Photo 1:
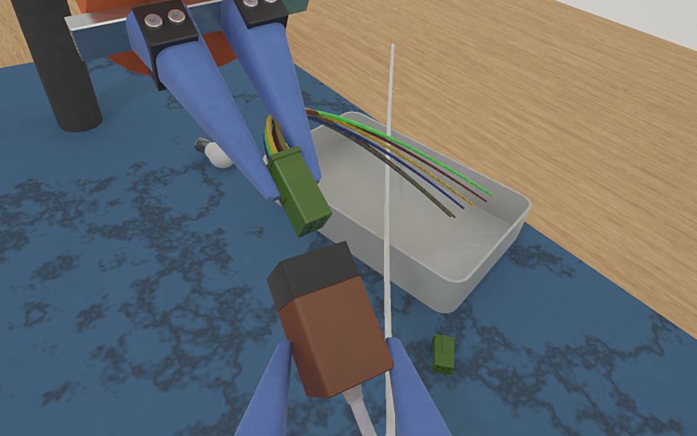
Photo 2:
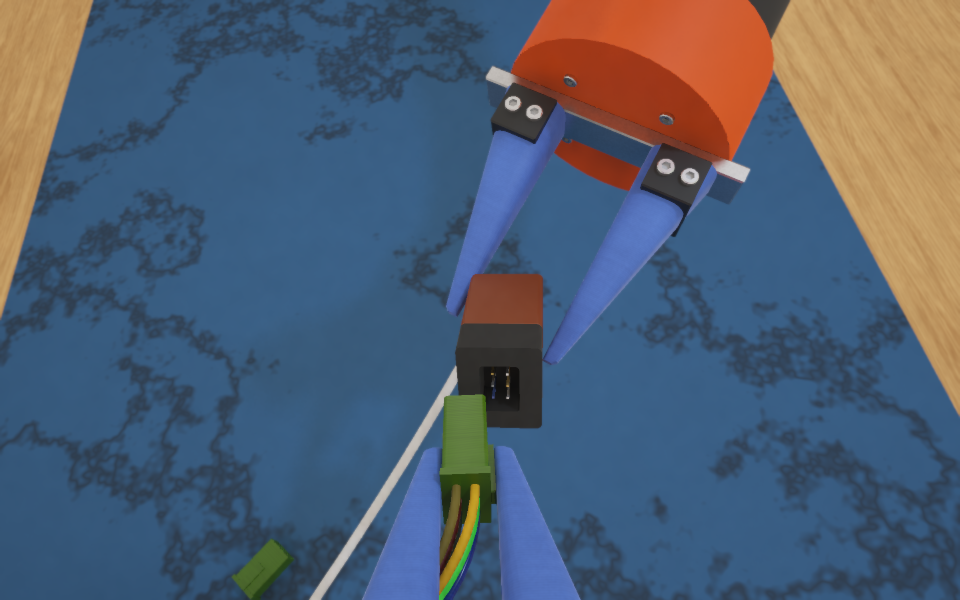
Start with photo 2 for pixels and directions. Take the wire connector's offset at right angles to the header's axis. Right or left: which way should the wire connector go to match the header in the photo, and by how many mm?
Right, 8 mm

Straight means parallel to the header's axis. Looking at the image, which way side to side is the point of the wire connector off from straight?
Left

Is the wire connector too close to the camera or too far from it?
Too far
